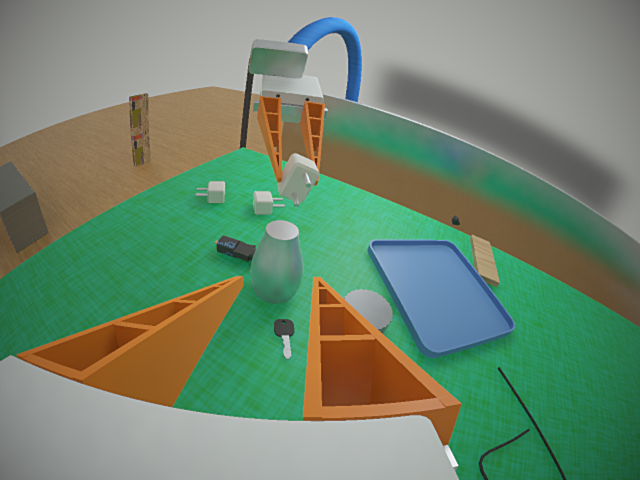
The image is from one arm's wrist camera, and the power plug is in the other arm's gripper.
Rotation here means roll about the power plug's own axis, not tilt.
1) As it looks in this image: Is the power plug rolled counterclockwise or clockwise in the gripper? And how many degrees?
19° clockwise
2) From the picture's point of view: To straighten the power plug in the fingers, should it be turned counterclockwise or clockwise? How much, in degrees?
19° counterclockwise
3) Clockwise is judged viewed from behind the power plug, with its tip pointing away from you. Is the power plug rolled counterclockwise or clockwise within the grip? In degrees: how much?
19° counterclockwise
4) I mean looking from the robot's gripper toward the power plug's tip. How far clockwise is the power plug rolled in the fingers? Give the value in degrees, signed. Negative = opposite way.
-19
